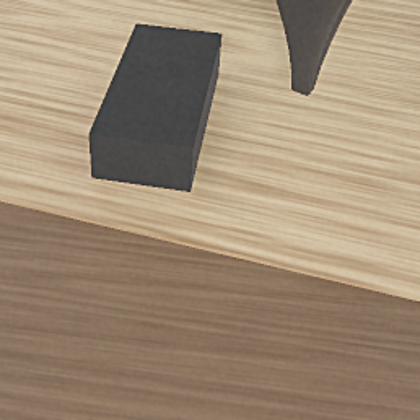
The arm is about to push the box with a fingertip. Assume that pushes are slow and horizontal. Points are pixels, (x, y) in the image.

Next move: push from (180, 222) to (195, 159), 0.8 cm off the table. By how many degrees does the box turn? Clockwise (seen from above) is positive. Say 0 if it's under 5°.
-9
